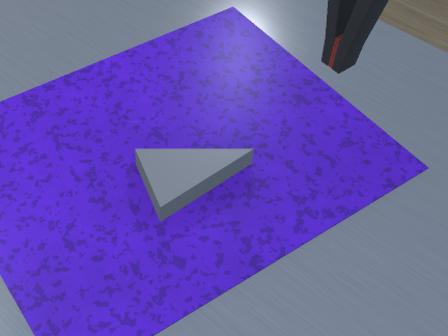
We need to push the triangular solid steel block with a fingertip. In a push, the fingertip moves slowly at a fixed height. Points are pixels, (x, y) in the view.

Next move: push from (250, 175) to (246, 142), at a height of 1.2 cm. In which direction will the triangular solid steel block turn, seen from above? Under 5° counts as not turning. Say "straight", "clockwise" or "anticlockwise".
anticlockwise
